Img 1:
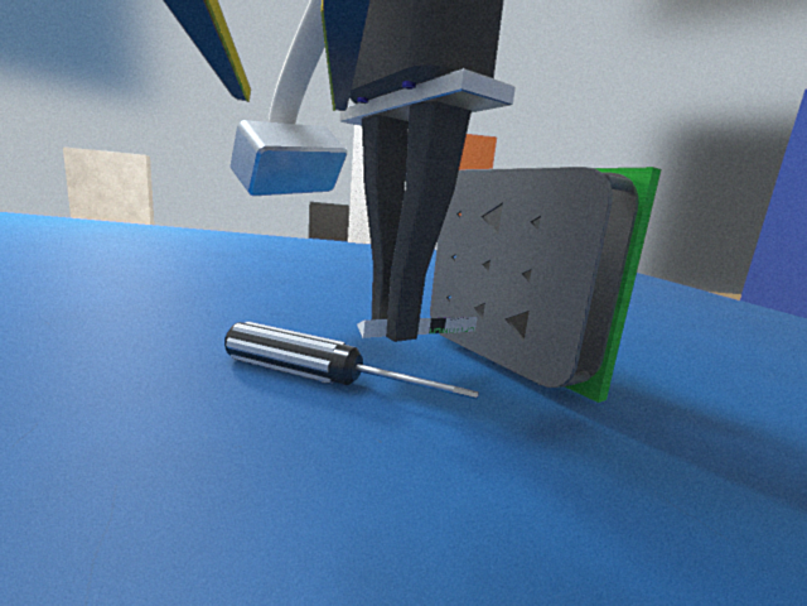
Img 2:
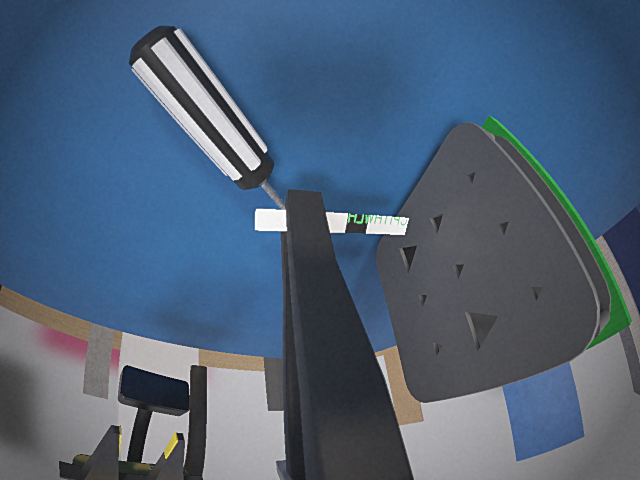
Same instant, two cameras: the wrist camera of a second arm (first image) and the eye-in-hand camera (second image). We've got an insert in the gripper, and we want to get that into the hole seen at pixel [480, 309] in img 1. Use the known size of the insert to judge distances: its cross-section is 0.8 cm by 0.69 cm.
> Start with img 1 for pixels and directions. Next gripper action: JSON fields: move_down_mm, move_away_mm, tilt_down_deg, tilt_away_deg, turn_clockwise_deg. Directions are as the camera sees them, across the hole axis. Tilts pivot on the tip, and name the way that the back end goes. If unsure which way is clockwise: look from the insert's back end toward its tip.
{"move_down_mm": -6.4, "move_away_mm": 6.2, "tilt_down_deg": 3, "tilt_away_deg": -1, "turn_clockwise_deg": 0}
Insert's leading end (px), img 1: [473, 322]
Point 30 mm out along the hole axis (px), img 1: [437, 313]
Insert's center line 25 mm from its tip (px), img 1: [434, 324]
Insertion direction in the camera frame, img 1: [0.83, -0.07, 0.55]
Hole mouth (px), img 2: [436, 221]
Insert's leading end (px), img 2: [403, 224]
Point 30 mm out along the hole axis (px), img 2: [378, 216]
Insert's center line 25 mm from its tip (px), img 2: [354, 221]
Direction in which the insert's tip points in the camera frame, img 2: [0.95, 0.02, 0.32]
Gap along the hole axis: 12.1 mm
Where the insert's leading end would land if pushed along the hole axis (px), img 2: [424, 226]
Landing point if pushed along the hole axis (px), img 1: [489, 320]

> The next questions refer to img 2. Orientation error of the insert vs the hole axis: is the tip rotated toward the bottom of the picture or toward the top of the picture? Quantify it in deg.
0.7 degrees up
